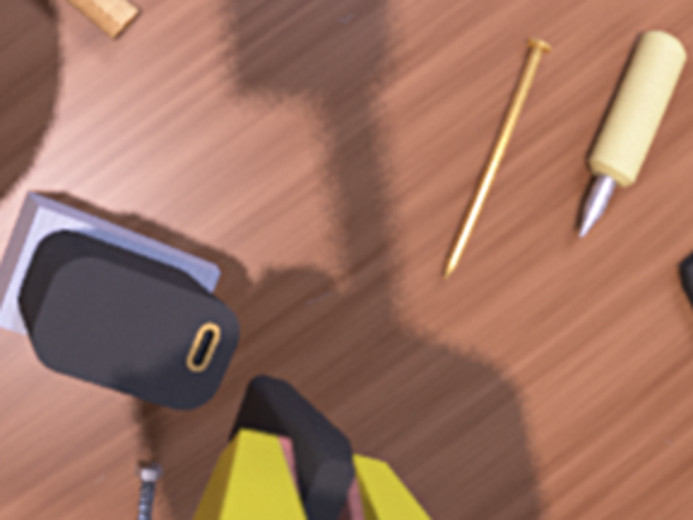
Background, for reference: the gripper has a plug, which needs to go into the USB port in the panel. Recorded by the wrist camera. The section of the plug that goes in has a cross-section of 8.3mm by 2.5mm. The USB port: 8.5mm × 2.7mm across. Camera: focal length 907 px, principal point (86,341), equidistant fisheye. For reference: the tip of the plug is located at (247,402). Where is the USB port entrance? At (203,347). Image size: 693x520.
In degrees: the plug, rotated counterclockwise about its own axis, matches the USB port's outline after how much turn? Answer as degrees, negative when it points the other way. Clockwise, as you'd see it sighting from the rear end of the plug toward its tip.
-4
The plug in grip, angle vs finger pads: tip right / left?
right
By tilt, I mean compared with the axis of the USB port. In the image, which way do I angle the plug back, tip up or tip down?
Tip up
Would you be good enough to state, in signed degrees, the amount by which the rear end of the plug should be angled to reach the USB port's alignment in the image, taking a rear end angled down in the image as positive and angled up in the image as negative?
+3°
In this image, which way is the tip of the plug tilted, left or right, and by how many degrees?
Right, 3 degrees
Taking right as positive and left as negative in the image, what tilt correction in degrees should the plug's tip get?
-3°
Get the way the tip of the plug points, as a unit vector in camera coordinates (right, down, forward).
[-0.12, -0.26, 0.96]
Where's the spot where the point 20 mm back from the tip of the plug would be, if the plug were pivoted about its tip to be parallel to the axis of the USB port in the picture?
(289,449)
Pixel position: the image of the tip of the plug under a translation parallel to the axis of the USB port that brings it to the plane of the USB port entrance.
(200,350)
